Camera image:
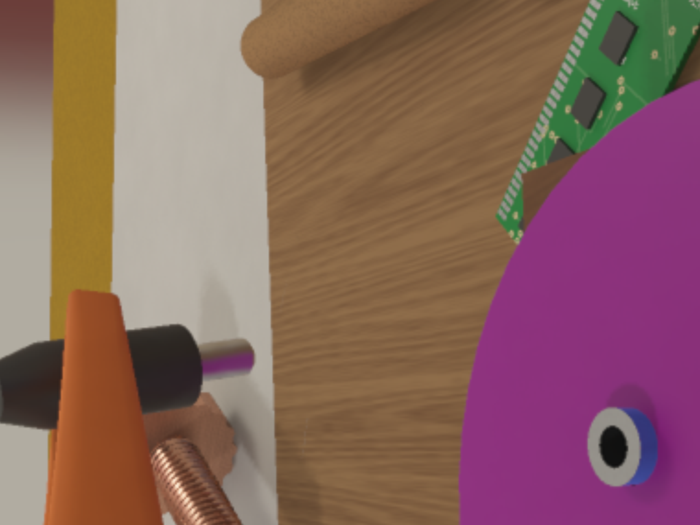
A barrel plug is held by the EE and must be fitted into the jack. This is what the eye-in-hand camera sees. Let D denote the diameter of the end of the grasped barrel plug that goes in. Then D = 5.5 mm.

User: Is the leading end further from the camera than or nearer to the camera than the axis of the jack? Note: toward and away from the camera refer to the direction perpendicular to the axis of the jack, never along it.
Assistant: Further
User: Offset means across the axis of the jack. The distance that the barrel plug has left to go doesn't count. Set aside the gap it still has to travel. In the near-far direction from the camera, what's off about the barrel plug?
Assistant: It's too far from the camera.
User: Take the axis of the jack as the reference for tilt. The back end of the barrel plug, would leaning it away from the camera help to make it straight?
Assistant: Yes
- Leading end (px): [248, 355]
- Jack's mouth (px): [613, 446]
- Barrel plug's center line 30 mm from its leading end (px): [58, 383]
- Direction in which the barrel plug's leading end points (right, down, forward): [0.90, -0.13, 0.41]
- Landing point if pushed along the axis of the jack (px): [512, 353]
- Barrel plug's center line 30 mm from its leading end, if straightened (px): [46, 357]
